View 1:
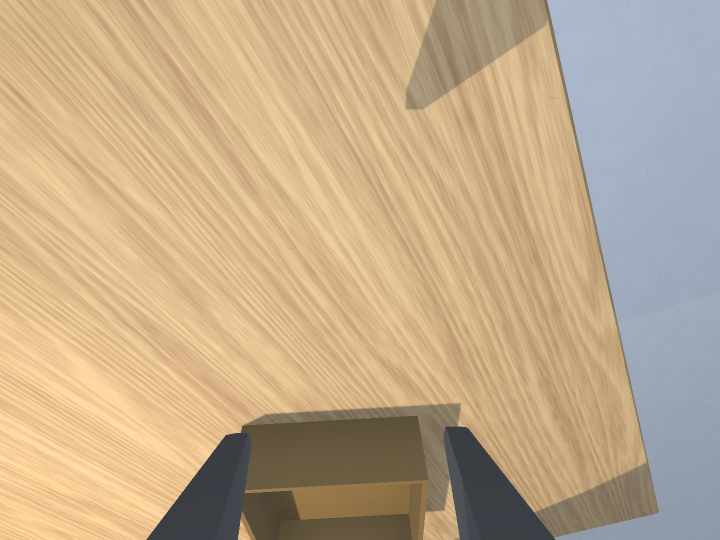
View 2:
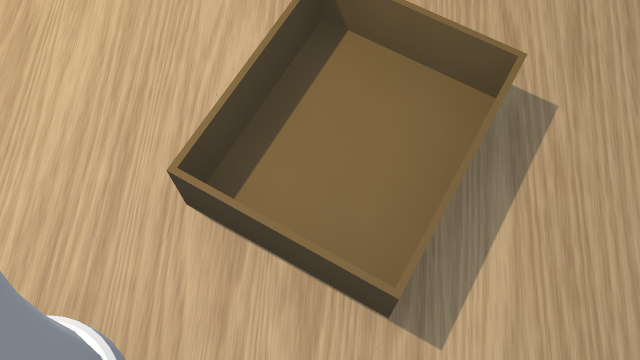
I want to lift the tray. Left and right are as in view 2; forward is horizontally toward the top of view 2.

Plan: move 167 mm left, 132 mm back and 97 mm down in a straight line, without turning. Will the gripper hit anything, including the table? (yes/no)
yes
